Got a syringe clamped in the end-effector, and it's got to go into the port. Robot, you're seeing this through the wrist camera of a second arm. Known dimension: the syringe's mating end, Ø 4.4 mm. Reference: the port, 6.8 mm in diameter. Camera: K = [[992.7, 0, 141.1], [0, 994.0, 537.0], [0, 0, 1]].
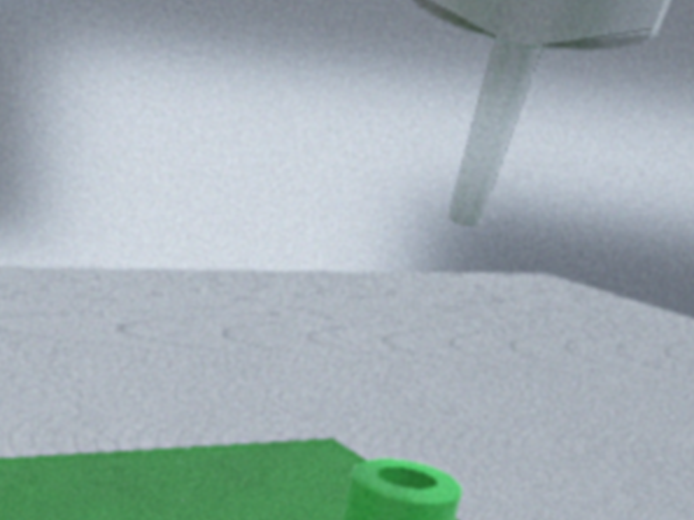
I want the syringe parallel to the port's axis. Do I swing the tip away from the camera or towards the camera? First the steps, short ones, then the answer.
If it were straight, the syringe would be seen about 84° from end-on
It's seen about 64° from end-on
Its tail end leans 84 - 64 = 20° towards the camera, so its tip points away from the camera
Answer: towards
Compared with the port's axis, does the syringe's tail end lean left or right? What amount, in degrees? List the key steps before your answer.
Tip at [464, 217]
10 mm back along its center line: [495, 119]
If it were straight, that would be at [488, 110]
The difference has a component of 8.2 px right
At about 10.85 px/mm, that's 8.2 / 10.85 = 0.8 mm
Its tail end leans asin(0.8 / 10) = 5° that way, so its tip points left
Answer: right, 5 degrees
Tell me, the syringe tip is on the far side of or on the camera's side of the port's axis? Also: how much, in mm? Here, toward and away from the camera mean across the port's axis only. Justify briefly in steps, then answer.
Tip at [464, 217], port at [407, 477]
Gap along the axis ≈ 28.0 mm
Pushed straight in, it lands at [407, 473]
Its miss has a component of 4.2 px away from the camera
Scale that way ≈ 3.02 px/mm
Offset = 4.2 / 3.02 = 1.4 mm
Answer: far side, 1.4 mm
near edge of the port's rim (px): [405, 487]
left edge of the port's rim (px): [377, 471]
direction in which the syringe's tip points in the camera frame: [-0.05, 0.69, 0.72]
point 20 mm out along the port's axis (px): [447, 299]
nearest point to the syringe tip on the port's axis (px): [464, 219]
